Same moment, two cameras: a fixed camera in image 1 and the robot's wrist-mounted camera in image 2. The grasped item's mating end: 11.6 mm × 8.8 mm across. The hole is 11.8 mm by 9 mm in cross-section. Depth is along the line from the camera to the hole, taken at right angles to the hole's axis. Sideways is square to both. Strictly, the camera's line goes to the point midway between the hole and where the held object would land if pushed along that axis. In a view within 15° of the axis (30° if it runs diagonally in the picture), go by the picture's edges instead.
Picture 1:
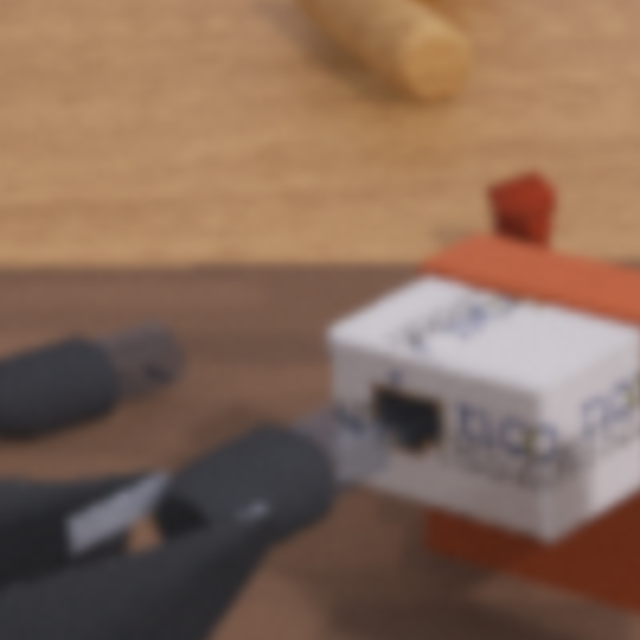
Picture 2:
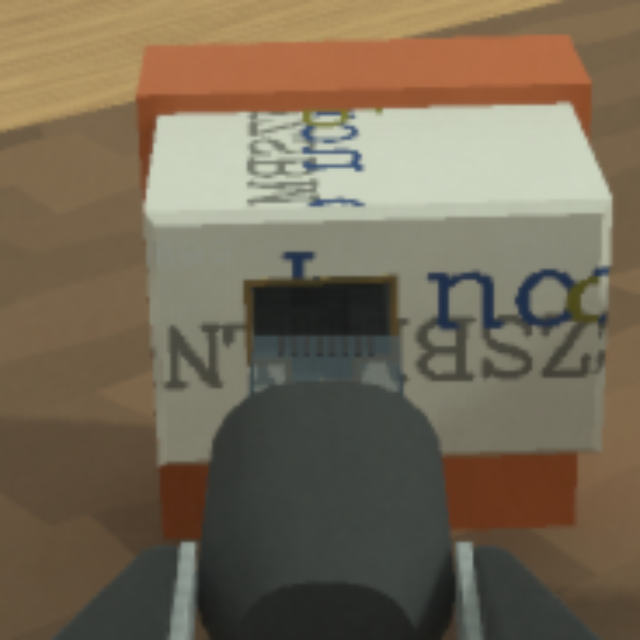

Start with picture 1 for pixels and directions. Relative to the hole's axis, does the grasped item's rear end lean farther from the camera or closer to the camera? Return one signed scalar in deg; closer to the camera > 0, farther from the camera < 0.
-1
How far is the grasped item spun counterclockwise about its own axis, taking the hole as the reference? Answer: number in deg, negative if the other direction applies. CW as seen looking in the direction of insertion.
-1
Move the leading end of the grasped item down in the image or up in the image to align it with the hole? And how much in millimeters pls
1 mm down
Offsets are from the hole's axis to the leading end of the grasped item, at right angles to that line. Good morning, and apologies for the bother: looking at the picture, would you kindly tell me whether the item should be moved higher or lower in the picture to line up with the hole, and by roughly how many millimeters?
Lower, by 1 mm
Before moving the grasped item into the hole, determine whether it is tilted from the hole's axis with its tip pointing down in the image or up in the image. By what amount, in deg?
1° down
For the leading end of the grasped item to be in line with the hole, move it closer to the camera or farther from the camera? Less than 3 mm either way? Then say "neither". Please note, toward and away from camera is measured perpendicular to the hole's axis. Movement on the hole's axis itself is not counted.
neither
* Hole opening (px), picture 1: (407, 415)
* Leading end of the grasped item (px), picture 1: (360, 436)
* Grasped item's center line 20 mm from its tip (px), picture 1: (270, 484)
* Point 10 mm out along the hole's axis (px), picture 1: (366, 438)
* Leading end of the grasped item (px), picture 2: (326, 371)
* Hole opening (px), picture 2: (322, 320)
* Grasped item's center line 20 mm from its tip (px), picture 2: (326, 498)
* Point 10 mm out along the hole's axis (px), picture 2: (325, 373)
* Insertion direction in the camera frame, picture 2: [-0.03, -0.41, 0.91]
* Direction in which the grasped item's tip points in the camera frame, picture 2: [0.00, -0.41, 0.91]
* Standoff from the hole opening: 11 mm
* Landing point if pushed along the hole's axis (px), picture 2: (322, 310)
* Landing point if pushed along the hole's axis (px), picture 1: (407, 409)
